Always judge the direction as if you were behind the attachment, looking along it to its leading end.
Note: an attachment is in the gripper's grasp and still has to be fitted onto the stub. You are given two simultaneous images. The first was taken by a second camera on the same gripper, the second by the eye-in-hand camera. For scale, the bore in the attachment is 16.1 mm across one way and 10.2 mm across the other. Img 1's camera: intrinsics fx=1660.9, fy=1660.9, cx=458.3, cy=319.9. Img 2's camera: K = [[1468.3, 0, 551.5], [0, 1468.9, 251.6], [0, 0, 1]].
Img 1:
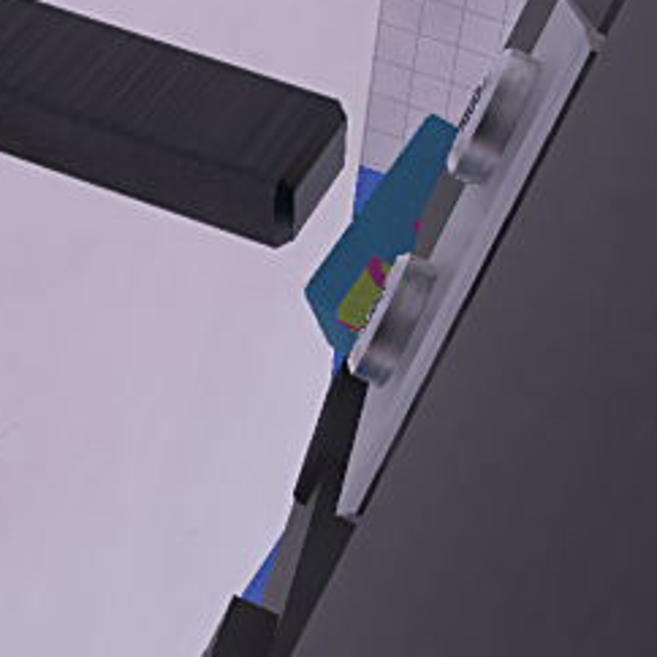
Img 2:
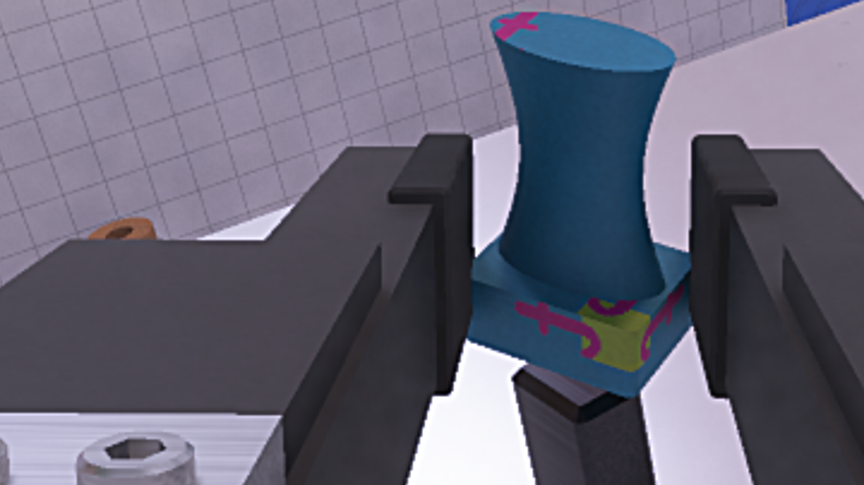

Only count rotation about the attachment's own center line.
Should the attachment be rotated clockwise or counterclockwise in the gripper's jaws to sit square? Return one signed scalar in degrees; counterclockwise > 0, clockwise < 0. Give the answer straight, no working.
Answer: 28.2
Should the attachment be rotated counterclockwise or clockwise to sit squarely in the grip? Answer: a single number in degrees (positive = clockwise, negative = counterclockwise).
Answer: -28.2
